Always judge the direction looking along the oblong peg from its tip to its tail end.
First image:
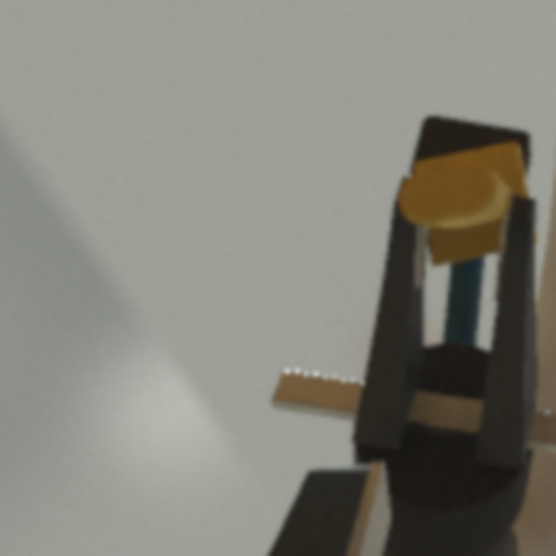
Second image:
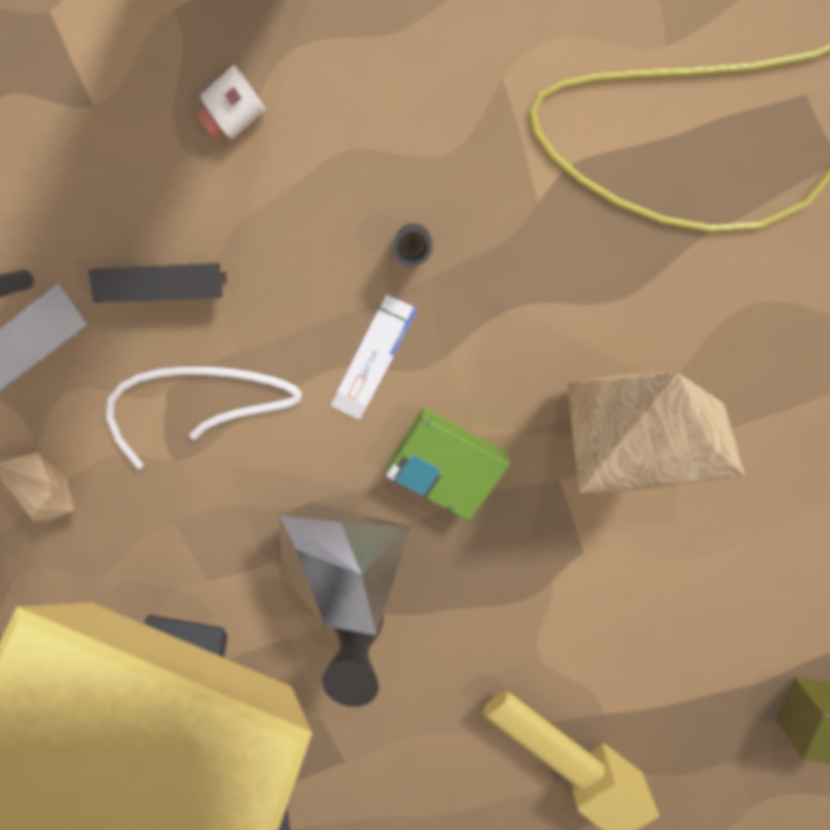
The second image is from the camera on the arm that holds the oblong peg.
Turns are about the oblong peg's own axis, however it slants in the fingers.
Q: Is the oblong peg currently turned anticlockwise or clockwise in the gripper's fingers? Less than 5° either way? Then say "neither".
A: anticlockwise
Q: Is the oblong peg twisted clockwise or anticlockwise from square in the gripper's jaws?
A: anticlockwise
